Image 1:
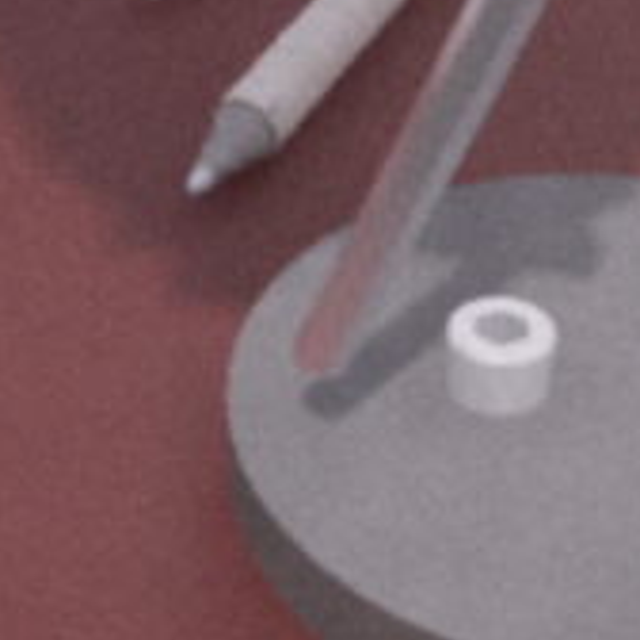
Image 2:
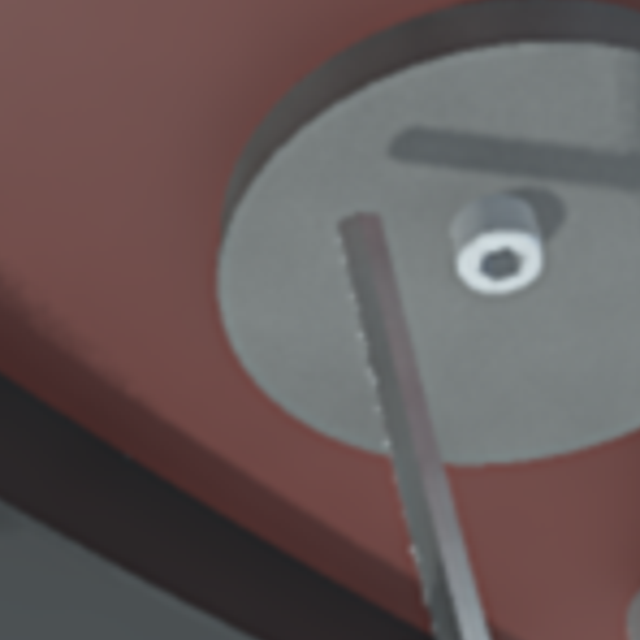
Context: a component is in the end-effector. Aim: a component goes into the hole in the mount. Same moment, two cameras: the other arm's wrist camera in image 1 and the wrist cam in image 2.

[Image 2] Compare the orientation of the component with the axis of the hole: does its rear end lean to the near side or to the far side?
Far side

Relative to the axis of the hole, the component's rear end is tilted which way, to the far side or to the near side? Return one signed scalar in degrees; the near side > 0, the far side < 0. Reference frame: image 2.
-20

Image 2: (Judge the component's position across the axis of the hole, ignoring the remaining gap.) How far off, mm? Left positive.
15.2 mm

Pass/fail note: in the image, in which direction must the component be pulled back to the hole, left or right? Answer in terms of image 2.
Right

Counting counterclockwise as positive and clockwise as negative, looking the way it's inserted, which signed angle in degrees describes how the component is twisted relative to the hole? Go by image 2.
13°

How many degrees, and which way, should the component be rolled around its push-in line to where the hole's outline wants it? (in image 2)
13° clockwise.

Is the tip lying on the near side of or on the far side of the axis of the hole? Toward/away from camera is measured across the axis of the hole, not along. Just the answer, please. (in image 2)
Near side

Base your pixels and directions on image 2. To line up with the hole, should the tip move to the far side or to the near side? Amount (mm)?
Far side, 13.7 mm
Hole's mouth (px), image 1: (501, 328)
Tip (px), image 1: (317, 361)
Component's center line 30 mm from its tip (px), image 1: (457, 94)
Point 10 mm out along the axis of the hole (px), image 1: (511, 241)
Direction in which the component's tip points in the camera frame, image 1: [-0.32, 0.66, 0.68]
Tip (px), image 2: (358, 221)
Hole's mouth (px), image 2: (501, 264)
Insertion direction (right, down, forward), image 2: [-0.14, -0.66, 0.74]
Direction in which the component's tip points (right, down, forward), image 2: [-0.25, -0.86, 0.45]
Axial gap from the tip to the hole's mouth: 3.7 mm
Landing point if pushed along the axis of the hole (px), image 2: (356, 198)
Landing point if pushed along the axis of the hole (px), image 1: (316, 392)
